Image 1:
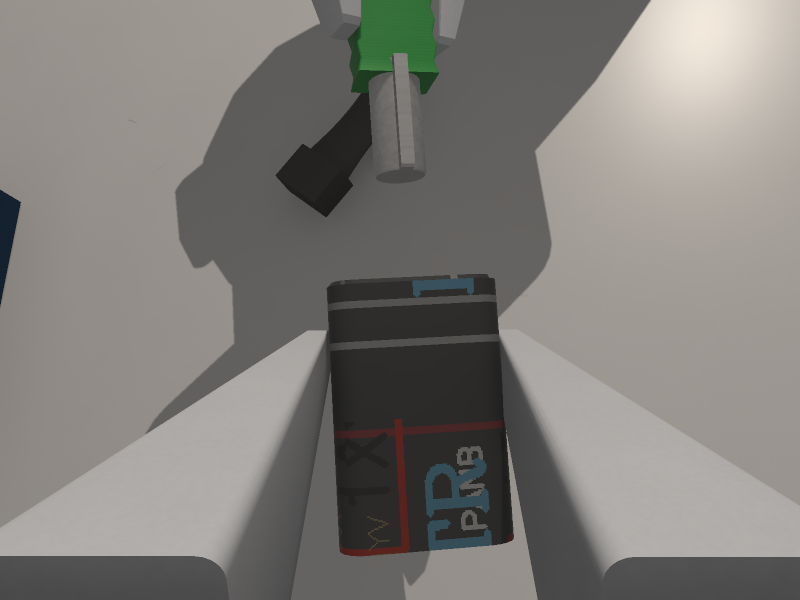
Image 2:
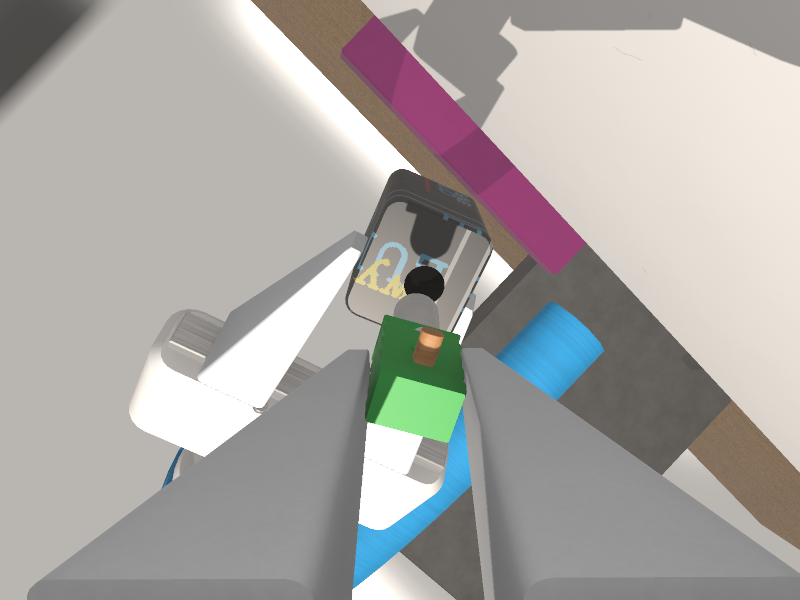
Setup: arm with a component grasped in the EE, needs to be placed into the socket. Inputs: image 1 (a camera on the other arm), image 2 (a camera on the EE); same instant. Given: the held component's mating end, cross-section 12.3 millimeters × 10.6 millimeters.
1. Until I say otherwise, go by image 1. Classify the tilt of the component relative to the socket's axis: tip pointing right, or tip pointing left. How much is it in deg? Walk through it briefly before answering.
Tip at (400,176)
30 mm back along its center line: (390,35)
If it were straight, that would be at (392,35)
The difference has a component of 1.4 px left
At about 4.81 px/mm, that's 1.4 / 4.81 = 0.3 mm
Its back end leans asin(0.3 / 30) = 1° that way, so its tip points right
=> Right, 1°

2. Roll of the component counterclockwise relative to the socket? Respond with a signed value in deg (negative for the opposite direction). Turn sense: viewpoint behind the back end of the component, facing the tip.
8
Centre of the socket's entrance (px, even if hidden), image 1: (418,286)
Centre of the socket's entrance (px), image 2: (424,285)
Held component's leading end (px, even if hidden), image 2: (416,313)
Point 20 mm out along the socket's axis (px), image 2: (425,312)
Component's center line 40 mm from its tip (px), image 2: (415,393)
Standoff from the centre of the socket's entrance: 22.5 mm
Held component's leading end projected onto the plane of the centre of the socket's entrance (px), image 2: (415,283)
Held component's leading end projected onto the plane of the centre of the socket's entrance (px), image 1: (407,286)
